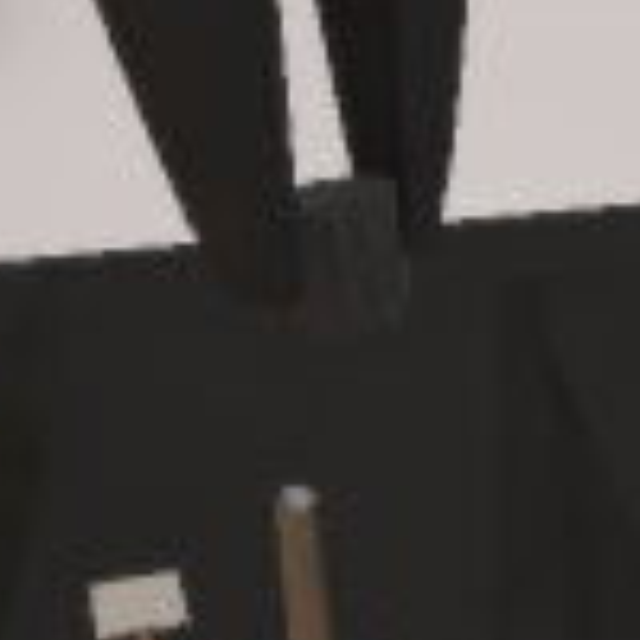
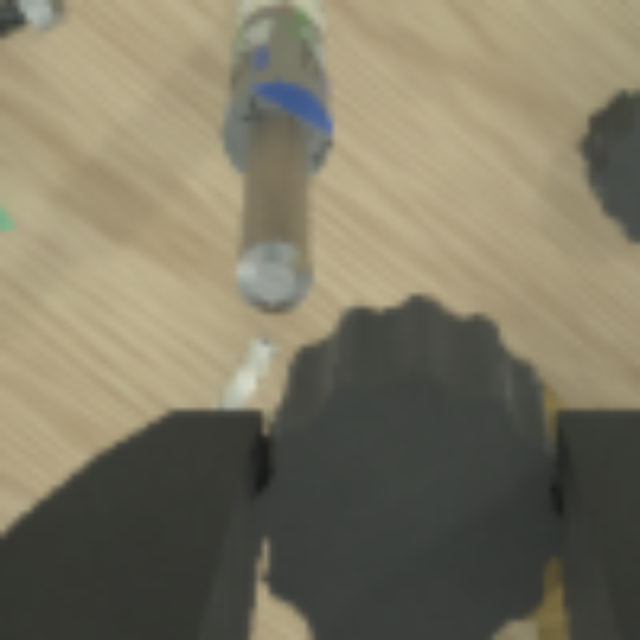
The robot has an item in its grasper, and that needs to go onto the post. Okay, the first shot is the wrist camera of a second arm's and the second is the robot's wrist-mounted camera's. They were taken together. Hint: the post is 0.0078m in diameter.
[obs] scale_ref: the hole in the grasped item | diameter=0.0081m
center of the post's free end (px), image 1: (294, 491)
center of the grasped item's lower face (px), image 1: (345, 316)
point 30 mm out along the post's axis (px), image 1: (276, 328)
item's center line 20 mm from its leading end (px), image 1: (323, 204)
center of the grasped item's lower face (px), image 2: (410, 429)
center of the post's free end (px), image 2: (274, 282)
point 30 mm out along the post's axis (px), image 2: (271, 391)
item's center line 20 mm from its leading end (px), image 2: (409, 516)
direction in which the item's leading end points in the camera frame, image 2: [0.01, -0.18, 0.98]
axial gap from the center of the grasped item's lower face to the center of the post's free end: 29.5 mm
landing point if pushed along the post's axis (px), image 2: (392, 316)
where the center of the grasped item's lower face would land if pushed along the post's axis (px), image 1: (360, 474)
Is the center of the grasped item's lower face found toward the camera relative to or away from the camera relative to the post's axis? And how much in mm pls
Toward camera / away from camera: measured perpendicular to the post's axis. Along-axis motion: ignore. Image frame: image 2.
away, 4.6 mm
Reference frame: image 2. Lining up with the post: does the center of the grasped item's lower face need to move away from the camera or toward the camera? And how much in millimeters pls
toward, 4.6 mm
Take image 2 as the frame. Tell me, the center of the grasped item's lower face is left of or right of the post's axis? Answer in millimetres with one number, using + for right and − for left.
11.8
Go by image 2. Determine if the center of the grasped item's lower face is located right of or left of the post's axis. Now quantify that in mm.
right, 11.8 mm
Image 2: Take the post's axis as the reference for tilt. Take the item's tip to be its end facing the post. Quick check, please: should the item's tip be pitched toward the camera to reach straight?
Yes
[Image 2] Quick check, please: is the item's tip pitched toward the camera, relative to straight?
No
